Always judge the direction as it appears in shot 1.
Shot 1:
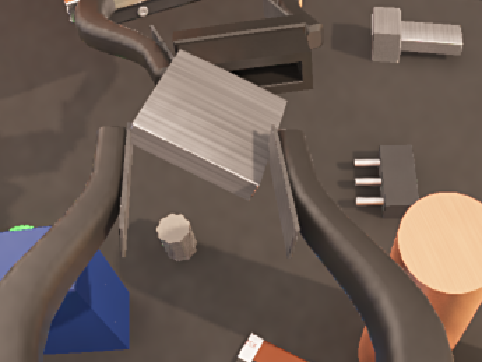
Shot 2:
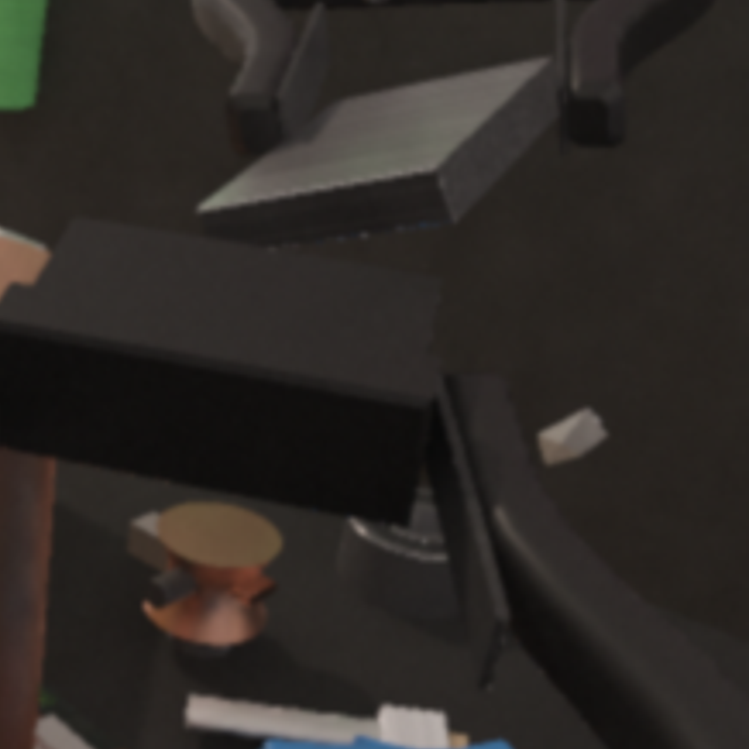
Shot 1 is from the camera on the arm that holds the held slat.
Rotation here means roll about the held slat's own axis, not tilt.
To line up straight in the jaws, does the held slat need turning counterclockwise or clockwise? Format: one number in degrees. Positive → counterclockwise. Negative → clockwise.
16
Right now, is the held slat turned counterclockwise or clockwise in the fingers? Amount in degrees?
Clockwise, 16 deg
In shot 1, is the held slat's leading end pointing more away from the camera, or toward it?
Away
